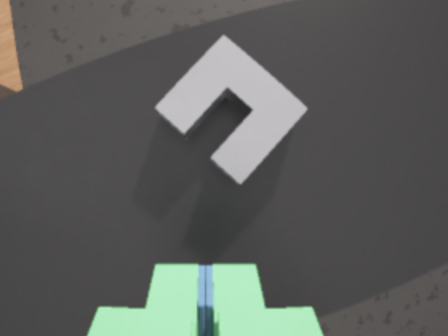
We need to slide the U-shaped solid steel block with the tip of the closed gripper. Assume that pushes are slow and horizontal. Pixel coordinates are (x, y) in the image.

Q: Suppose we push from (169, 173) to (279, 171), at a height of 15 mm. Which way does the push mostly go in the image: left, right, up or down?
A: right

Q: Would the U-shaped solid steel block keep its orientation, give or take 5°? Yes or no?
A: No
